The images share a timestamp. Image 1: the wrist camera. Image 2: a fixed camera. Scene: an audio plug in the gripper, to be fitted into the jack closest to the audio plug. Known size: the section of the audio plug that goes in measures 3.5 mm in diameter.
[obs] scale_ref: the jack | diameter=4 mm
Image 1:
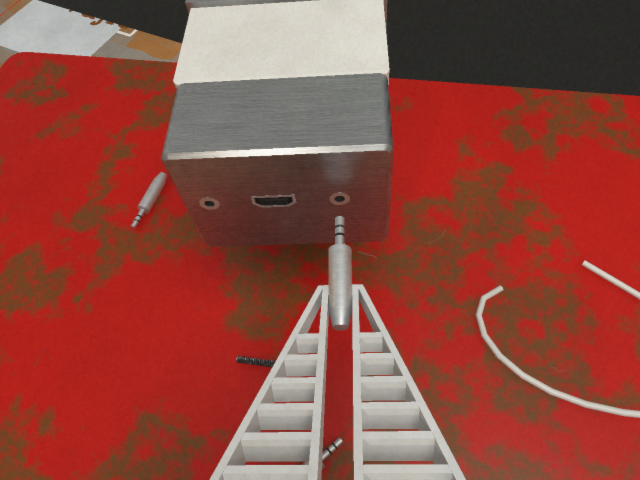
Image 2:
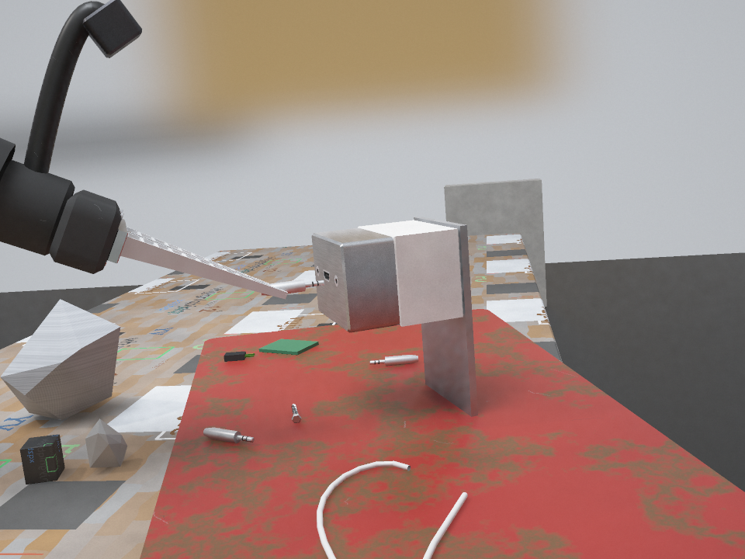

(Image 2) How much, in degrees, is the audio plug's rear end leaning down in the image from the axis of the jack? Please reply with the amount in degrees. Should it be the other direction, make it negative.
0
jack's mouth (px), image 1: [339, 198]
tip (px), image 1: [339, 217]
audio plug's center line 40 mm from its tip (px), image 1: [340, 317]
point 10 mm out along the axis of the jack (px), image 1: [339, 220]
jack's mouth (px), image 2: [336, 280]
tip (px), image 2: [324, 282]
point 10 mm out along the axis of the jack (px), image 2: [322, 282]
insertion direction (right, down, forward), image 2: [0.94, -0.13, 0.30]
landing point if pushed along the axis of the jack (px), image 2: [336, 280]
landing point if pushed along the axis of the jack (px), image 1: [339, 198]
